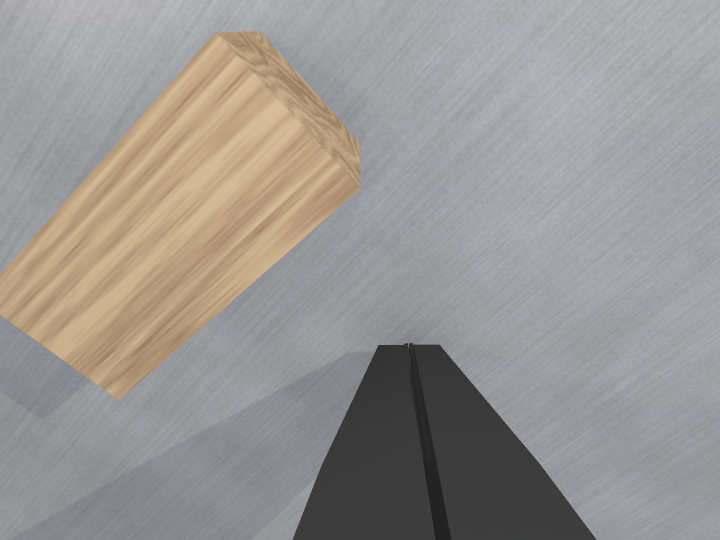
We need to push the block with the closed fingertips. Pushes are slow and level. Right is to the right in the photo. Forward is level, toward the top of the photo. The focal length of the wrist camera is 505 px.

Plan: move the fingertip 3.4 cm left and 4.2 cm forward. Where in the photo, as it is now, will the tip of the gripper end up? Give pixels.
(249, 191)

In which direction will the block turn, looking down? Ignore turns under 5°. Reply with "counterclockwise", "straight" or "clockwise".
counterclockwise
